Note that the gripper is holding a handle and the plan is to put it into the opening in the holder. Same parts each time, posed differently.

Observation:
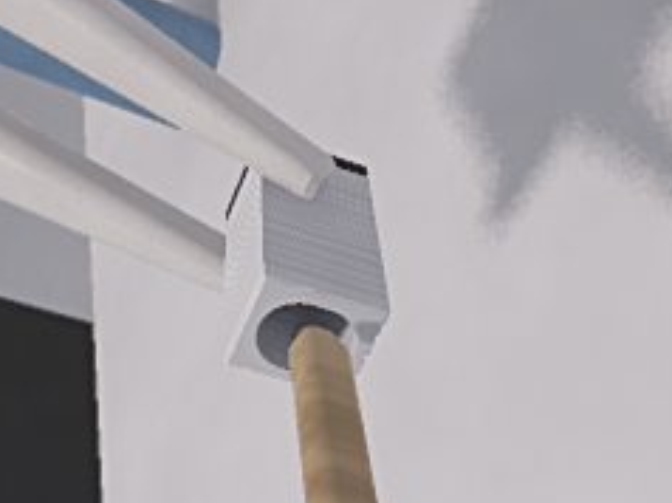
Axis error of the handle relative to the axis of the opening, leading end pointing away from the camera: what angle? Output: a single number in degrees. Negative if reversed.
4
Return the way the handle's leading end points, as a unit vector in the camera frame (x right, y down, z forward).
[-0.04, -0.57, 0.82]
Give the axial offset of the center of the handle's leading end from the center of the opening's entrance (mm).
4.0 mm

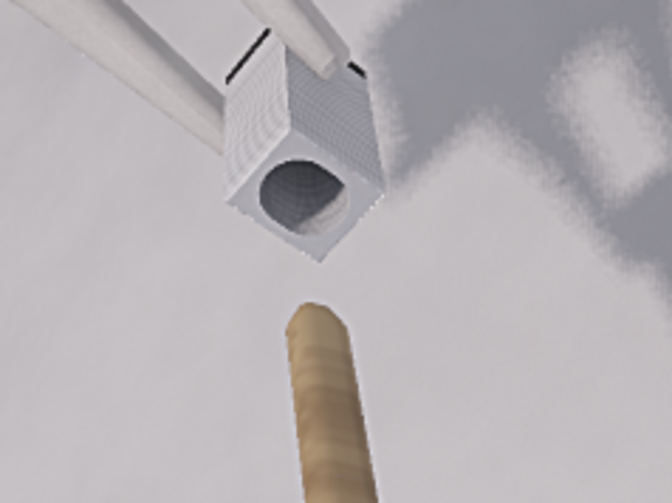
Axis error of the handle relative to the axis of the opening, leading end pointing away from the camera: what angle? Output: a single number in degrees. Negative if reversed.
0
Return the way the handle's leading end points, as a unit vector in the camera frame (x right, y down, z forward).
[-0.05, -0.64, 0.77]
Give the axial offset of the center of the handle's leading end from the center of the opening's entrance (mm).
28.1 mm

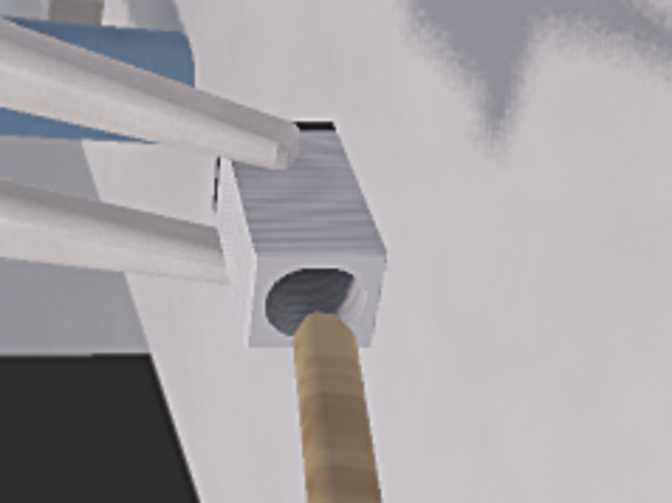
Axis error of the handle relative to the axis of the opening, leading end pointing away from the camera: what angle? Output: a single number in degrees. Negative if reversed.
2
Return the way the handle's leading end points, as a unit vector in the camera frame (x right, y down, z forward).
[-0.03, -0.61, 0.79]
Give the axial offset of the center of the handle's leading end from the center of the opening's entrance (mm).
8.6 mm

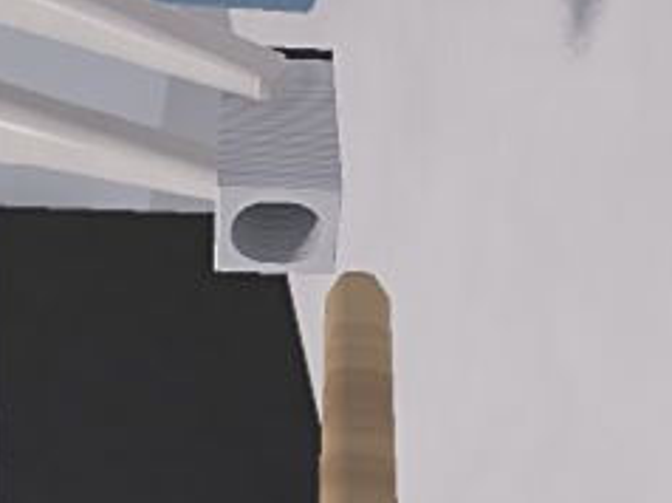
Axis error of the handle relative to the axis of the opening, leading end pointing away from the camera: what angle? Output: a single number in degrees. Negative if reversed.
-1
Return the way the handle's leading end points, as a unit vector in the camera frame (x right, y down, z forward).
[0.05, -0.72, 0.69]
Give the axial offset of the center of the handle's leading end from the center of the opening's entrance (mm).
25.8 mm

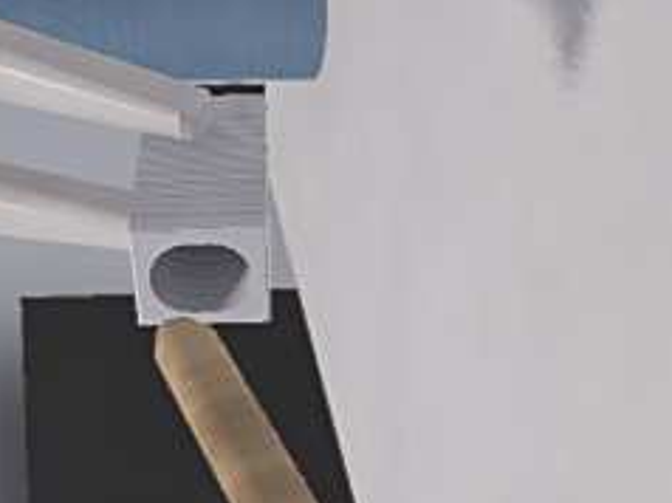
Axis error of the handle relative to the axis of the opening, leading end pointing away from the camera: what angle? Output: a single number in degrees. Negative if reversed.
3
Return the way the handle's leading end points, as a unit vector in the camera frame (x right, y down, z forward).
[-0.36, -0.60, 0.71]
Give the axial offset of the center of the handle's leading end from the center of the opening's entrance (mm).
11.7 mm

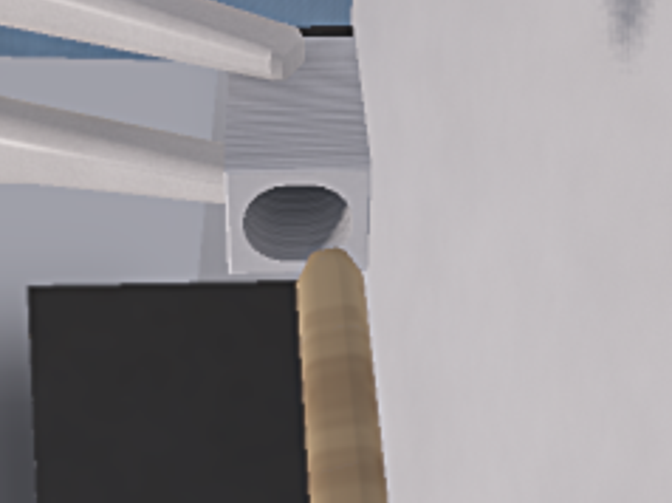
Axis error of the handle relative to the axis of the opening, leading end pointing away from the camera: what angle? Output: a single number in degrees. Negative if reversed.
-10
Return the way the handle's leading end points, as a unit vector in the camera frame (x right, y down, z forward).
[-0.03, -0.77, 0.63]
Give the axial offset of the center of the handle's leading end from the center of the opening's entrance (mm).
6.0 mm

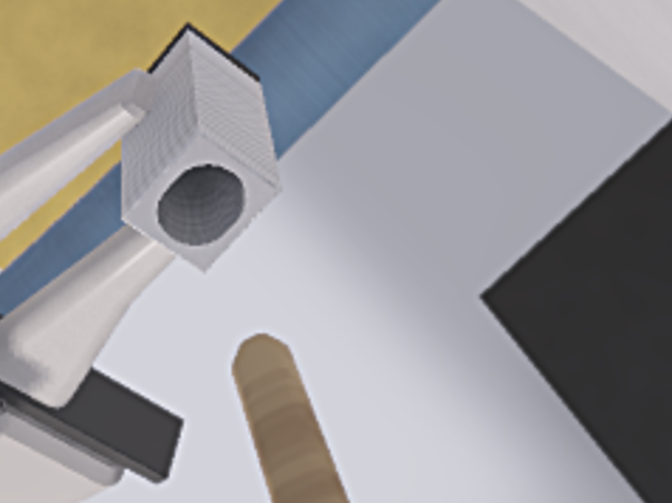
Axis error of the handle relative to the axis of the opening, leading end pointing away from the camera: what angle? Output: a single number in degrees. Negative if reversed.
3
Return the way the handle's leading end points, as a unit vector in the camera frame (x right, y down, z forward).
[-0.19, -0.55, 0.81]
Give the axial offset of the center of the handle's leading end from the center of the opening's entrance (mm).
27.9 mm
